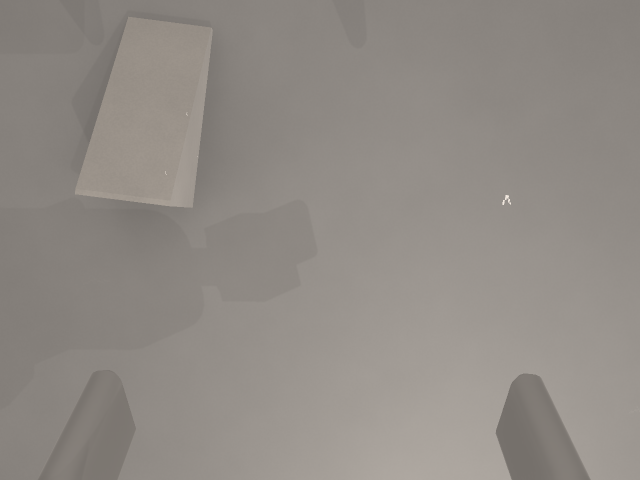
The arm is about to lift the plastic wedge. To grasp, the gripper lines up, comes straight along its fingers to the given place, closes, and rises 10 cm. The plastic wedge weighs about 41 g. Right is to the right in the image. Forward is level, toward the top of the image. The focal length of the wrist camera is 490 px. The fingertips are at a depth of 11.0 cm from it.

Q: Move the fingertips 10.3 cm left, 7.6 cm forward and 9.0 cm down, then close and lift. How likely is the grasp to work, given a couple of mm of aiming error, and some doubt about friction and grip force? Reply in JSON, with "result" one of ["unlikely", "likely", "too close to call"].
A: {"result": "unlikely"}
